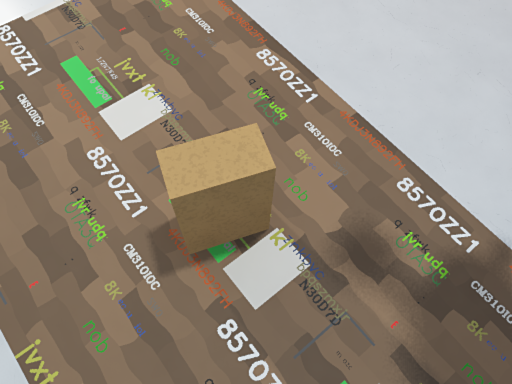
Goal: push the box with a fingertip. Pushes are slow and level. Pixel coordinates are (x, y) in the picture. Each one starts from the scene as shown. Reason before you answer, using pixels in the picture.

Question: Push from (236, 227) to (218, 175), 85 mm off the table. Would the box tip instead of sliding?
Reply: Center of mass: (219, 195)
The push is 85 mm up, and the edge of the base is 18 mm past the center of mass.
Tipping takes table friction over about 0.2, and most tables have more.
Answer: Yes.

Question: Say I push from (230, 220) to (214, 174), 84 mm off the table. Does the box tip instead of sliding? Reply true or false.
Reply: Center of mass: (219, 195)
The push is 84 mm up, and the edge of the base is 18 mm past the center of mass.
Tipping takes table friction over about 0.2, and most tables have more.
Answer: true
